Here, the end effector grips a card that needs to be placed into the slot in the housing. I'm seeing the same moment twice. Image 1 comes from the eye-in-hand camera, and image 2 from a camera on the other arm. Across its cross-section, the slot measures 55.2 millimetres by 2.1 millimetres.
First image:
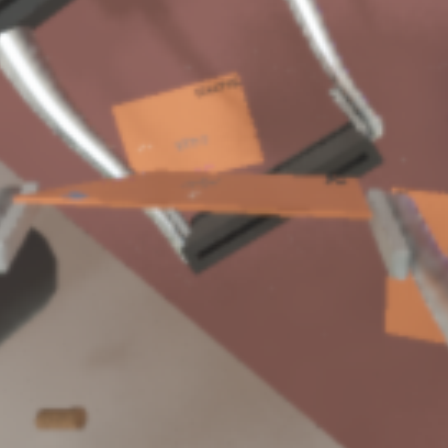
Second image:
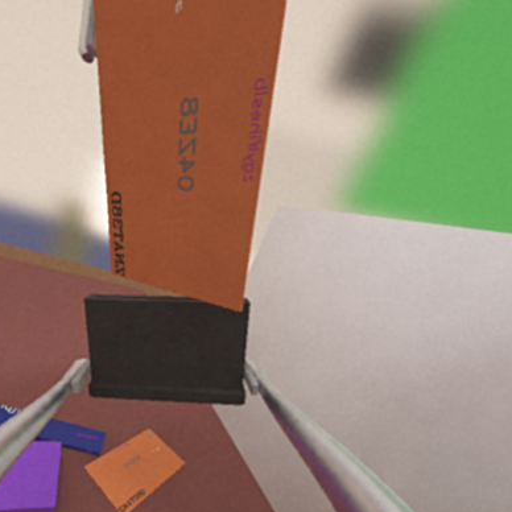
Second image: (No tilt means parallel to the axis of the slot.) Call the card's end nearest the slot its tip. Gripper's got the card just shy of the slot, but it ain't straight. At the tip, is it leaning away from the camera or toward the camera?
Away

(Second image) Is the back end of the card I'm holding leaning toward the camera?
Yes.

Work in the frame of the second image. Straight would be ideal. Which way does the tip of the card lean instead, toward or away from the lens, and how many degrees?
Away from the lens, 7°

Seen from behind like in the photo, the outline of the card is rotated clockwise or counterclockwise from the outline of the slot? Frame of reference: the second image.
clockwise

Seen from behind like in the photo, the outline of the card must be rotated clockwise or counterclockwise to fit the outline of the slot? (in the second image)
counterclockwise

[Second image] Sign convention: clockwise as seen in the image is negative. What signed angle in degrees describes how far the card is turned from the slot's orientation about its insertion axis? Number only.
-33

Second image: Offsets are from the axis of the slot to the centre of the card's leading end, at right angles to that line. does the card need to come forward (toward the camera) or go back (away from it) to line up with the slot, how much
back, 12.0 mm

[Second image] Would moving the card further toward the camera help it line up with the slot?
No
